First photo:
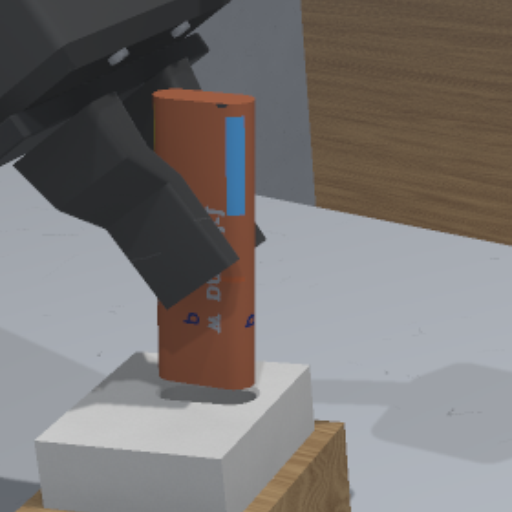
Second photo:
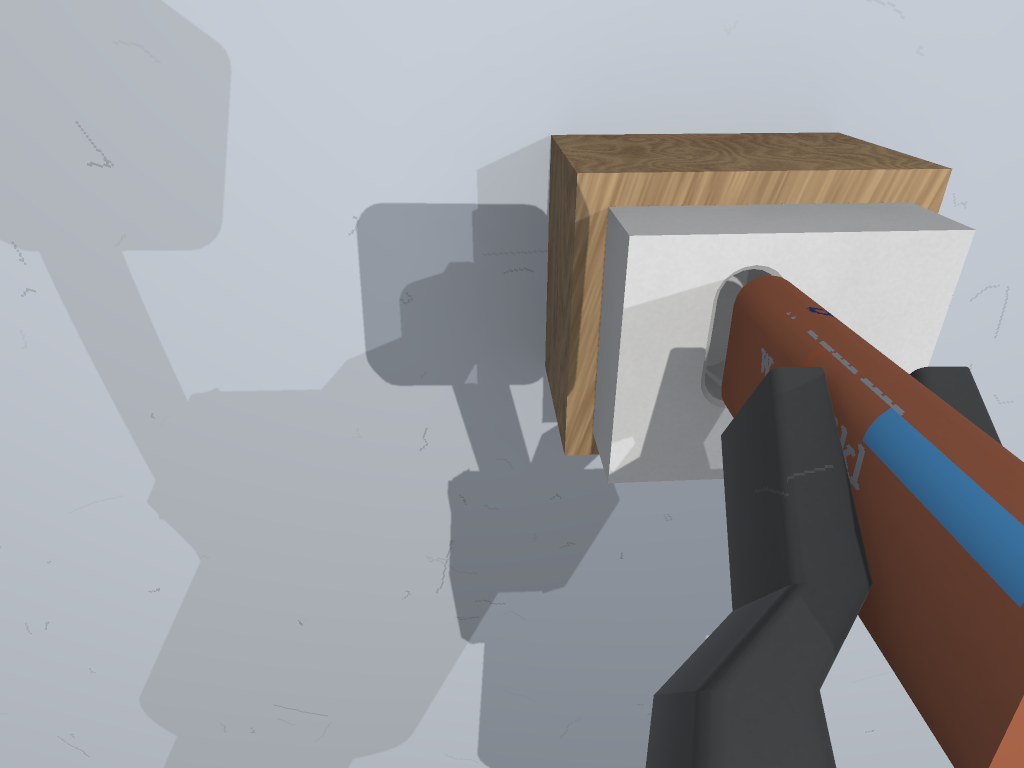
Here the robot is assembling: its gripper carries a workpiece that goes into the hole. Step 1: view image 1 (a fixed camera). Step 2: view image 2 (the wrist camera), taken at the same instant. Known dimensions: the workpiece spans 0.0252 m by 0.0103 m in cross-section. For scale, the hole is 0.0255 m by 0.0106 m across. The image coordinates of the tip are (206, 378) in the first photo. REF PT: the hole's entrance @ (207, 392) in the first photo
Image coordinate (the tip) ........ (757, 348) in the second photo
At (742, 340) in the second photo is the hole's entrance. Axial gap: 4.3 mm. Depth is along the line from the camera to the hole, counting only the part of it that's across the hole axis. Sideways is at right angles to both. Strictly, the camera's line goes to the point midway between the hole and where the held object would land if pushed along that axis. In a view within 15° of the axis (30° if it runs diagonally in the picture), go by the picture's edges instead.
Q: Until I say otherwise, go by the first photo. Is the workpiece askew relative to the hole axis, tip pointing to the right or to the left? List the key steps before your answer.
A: Tip at (206, 378)
50 mm back along its center line: (204, 181)
If it were straight, that would be at (187, 184)
The difference has a component of 17.8 px to the right
At about 4.21 px/mm, that's 17.8 / 4.21 = 4.2 mm
Its rear end leans asin(4.2 / 50) = 5° that way, so its tip points to the left
Answer: Left
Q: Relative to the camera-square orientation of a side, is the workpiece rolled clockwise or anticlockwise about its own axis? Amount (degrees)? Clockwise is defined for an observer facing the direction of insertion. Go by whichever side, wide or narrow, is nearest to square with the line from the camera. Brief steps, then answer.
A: Across its tip, its midline runs from (161, 371) to (253, 385)
Square to the camera, that would run from (156, 378) to (257, 377)
So it's rolled about 24° clockwise
Answer: Clockwise, 24°
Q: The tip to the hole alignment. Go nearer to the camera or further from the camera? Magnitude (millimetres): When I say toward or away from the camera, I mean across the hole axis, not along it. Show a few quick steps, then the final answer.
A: The first photo: tip at (206, 378), hole at (207, 392)
The second photo: tip at (757, 348), hole at (742, 340)
Let g be the gap along the axis, d the offset away from the first photo's camera, and s the offset to the right in the first photo
s ≈ 0.2 mm
In the first photo it looks 3.5 mm out along the axis: 0.92 g + 0.39 d = 3.5
In the second photo it looks 1.1 mm across the axis (right is positive): -0.96 d + 0.29 s = 1.1
Solving: g = 4.3 mm, d = -1.1 mm
Answer: Further, 1.1 mm
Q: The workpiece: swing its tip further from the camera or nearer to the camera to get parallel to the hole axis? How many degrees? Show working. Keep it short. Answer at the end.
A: If it were straight, the workpiece would be seen about 68° from end-on
It's seen about 69° from end-on
Its rear end leans 69 - 68 = 1° further from the camera, so its tip points nearer to the camera
Answer: Further, 1°
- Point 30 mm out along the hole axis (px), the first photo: (195, 278)
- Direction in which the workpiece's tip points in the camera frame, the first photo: [0.01, 0.92, 0.39]
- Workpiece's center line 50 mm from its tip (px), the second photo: (924, 538)
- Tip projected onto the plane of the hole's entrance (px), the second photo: (748, 337)
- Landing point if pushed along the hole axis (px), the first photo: (208, 394)
